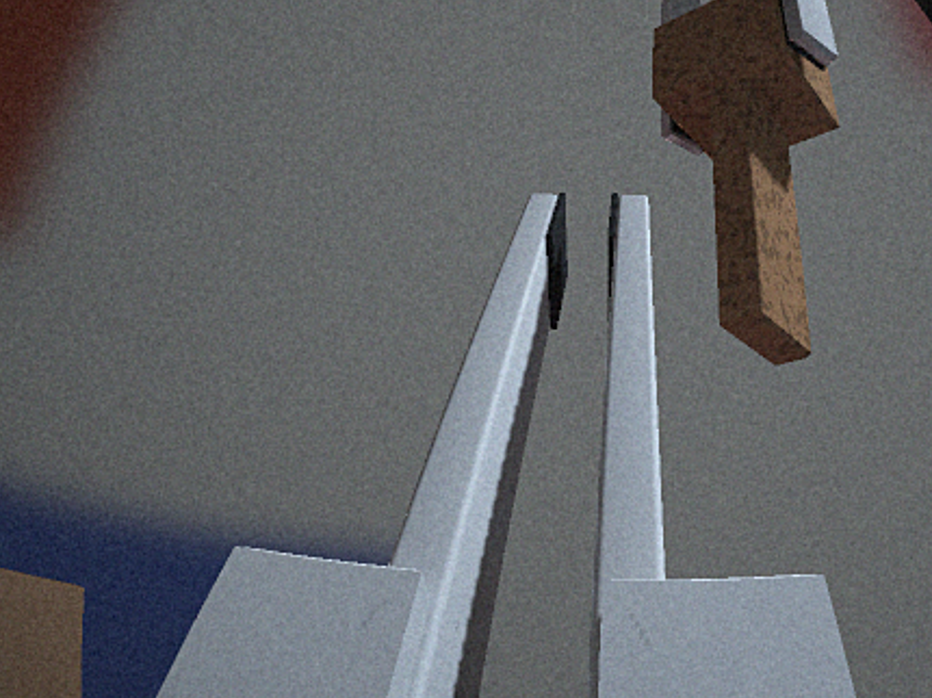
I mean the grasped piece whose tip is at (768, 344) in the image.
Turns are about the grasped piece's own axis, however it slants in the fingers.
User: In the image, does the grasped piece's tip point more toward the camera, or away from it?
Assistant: Toward

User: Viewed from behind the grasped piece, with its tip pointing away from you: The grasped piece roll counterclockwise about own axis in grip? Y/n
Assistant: Yes

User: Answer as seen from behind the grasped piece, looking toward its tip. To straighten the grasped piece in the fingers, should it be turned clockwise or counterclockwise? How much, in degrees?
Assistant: Clockwise, 16°

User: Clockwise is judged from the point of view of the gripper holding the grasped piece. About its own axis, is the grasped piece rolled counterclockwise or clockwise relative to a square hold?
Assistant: Counterclockwise
